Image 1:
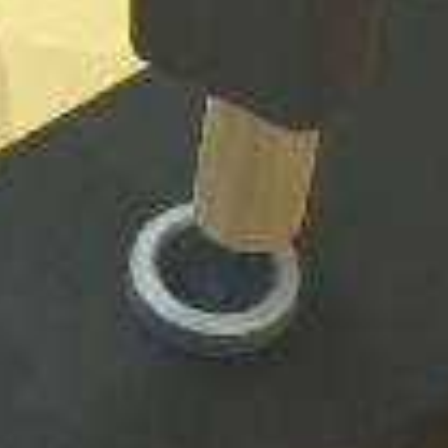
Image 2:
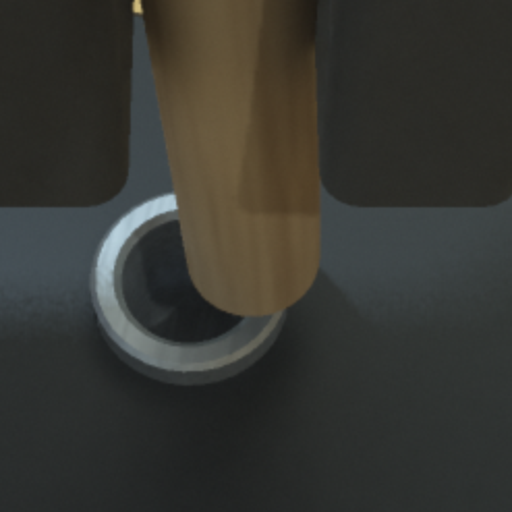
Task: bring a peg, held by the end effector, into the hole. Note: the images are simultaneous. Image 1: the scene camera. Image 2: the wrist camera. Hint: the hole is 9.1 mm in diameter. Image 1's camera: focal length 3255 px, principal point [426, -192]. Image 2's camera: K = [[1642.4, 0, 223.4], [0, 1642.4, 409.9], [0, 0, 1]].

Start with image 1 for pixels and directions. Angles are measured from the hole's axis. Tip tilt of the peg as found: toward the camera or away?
As found, the tip is tilted 2° away from the camera.
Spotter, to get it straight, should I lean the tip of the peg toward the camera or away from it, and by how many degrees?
Toward the camera, 2°
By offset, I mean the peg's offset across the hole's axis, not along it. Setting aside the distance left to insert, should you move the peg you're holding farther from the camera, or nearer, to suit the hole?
Nearer
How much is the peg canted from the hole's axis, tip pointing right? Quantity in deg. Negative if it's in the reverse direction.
1
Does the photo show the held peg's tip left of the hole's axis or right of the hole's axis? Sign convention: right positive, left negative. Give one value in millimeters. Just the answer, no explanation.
1.5
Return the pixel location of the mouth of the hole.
[216, 263]
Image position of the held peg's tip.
[247, 208]
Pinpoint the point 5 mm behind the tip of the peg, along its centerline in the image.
[255, 165]
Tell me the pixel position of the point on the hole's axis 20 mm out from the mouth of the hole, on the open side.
[251, 82]
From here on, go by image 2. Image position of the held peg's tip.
[253, 255]
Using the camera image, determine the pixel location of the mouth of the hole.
[189, 276]
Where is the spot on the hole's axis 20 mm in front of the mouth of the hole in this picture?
[176, 121]
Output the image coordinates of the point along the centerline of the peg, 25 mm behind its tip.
[233, 40]
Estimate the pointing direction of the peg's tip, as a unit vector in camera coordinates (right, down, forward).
[0.06, 0.34, 0.94]
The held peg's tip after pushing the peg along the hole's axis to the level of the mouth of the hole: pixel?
[253, 271]
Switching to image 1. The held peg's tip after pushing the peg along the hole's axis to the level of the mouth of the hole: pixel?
[243, 229]
